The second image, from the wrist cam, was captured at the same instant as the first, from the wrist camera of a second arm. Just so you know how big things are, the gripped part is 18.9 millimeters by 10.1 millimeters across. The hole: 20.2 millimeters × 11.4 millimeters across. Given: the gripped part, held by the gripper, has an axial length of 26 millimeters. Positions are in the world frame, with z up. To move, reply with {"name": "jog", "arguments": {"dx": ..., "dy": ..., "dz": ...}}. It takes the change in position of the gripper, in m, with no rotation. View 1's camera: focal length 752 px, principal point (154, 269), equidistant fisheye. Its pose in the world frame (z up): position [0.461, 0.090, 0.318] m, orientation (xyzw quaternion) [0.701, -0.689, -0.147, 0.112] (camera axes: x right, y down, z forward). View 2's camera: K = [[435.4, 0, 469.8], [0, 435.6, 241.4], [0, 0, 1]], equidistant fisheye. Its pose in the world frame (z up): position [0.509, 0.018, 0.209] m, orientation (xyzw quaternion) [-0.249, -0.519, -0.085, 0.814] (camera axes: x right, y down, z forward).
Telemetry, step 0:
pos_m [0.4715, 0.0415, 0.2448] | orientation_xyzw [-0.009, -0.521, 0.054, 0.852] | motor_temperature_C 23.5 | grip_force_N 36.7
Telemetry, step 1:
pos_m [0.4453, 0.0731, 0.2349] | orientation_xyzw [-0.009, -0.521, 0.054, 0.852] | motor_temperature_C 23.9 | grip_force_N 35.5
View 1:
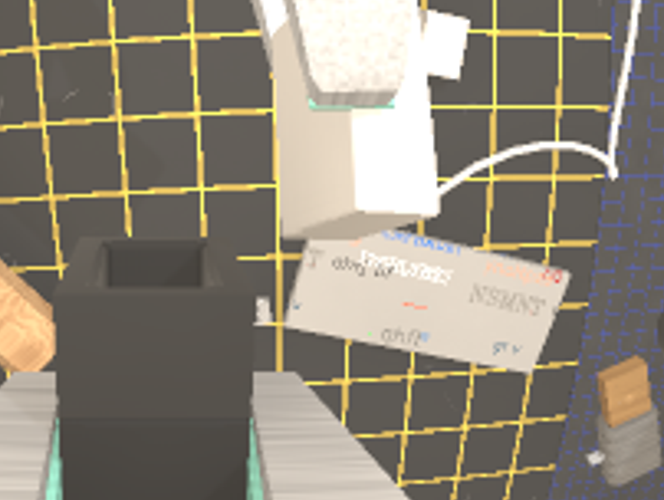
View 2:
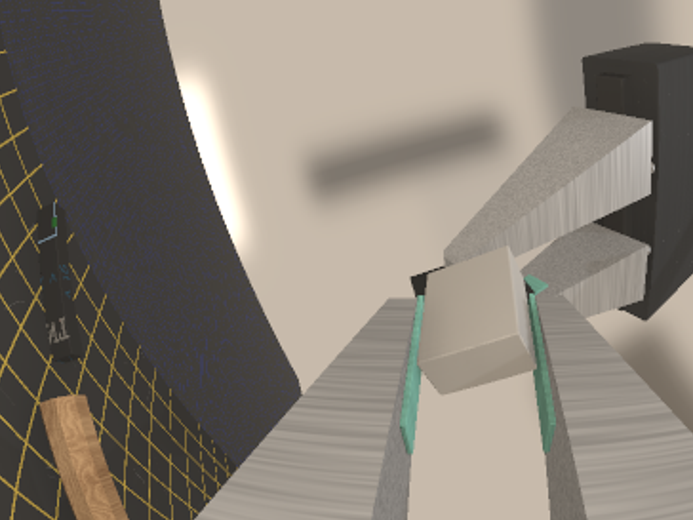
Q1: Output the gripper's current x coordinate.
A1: 0.4453 m

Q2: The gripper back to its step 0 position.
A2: {"name": "jog", "arguments": {"dx": 0.0262, "dy": -0.0316, "dz": 0.0099}}
